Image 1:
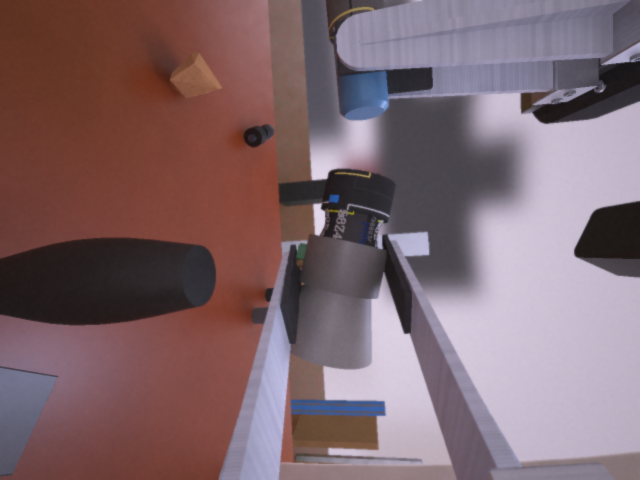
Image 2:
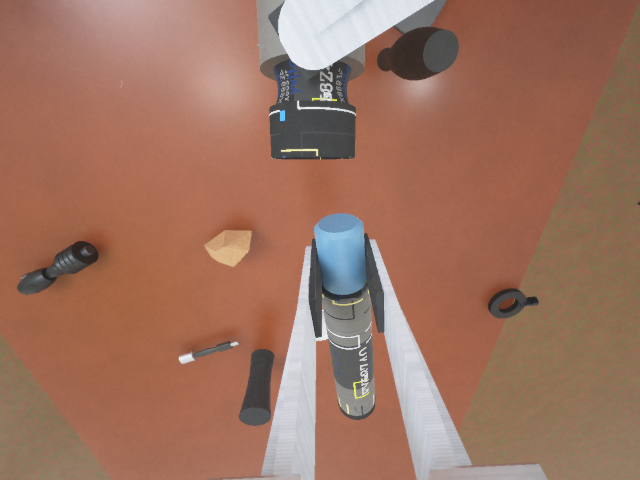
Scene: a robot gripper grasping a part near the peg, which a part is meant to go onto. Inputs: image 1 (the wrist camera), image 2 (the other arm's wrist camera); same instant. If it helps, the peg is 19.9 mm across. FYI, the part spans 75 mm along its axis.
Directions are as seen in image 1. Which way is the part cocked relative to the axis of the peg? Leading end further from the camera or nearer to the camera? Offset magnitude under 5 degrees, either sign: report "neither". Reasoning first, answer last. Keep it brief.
If it were straight, the part would be seen about 84° from end-on
It's seen about 76° from end-on
Its tail end leans 84 - 76 = 8° nearer to the camera, so its leading end points further from the camera
Answer: Further
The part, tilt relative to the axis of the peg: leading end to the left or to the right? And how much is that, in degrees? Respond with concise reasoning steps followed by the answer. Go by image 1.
Leading end at (361, 179)
50 mm back along its center line: (337, 290)
If it were straight, that would be at (371, 290)
The difference has a component of 32.6 px to the left
At about 2.25 px/mm, that's 32.6 / 2.25 = 14.5 mm
Its tail end leans asin(14.5 / 50) = 17° that way, so its leading end points to the right
Answer: 17 degrees right
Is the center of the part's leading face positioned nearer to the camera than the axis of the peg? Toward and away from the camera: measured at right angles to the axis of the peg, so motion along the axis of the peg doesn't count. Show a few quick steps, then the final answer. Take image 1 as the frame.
Image 1: leading end at (361, 179), peg at (364, 113)
Image 2: leading end at (313, 158), peg at (338, 222)
Let g be the gap along the axis, d the offset away from image 1's camera, and s the offset to the right in image 1
s ≈ -3.5 mm
In image 1 it looks 26.3 mm out along the axis: 0.95 g + 0.31 d = 26.3
In image 2 it looks -6.6 mm across the axis (right is positive): -1.0 d + 0.08 s = -6.6
Solving: g = 25.6 mm, d = 6.3 mm
Answer: No
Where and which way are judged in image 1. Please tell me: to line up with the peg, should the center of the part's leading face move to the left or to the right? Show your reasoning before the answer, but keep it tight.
Leading end at (361, 179), peg at (364, 113)
Gap along the axis ≈ 25.7 mm
Pushed straight on, it lands at (356, 120)
Its miss has a component of 8.5 px to the left
Scale that way ≈ 2.4 px/mm
Offset = 8.5 / 2.4 = 3.5 mm
Answer: Right
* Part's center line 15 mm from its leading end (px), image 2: (312, 114)
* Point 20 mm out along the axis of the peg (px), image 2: (333, 174)
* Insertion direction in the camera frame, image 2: [0.12, 0.85, 0.52]
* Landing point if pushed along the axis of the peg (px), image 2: (321, 220)
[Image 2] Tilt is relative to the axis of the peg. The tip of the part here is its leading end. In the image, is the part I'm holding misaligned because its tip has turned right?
No
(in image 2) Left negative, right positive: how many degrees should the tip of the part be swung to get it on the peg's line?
7°
